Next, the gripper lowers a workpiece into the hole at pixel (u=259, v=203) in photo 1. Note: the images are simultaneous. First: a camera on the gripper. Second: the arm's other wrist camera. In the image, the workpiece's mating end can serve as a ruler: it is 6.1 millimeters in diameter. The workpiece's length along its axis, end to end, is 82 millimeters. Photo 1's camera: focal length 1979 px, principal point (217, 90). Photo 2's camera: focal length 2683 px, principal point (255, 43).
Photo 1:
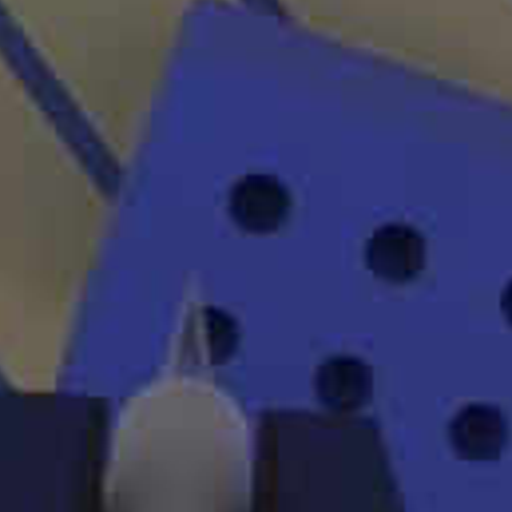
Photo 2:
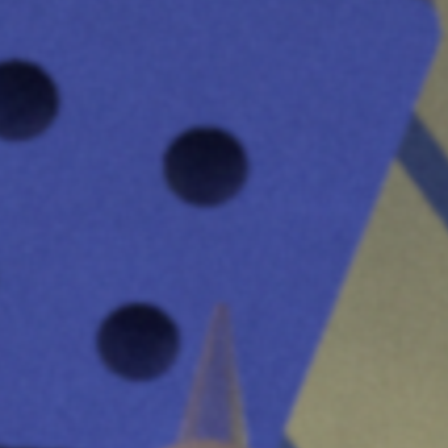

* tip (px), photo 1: (193, 281)
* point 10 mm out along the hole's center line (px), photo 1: (260, 226)
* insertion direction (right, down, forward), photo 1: [0.01, -0.17, 0.98]
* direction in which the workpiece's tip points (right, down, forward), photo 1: [0.01, -0.21, 0.98]
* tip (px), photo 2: (221, 309)
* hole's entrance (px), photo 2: (138, 342)
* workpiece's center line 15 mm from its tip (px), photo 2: (216, 374)
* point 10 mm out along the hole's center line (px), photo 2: (132, 388)
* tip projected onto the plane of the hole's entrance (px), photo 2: (223, 270)
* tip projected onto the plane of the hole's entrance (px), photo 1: (195, 258)
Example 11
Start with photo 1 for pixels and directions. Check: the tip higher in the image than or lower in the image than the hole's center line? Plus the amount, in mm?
6.0 mm lower
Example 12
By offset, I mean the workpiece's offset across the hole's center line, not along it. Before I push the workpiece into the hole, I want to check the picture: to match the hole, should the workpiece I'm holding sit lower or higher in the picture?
higher
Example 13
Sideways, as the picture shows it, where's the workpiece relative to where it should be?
Too far left
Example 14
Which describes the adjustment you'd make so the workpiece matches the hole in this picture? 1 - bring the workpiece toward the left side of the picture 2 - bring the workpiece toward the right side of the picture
2
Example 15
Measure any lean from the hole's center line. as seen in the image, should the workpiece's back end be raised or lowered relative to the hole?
it should be raised.
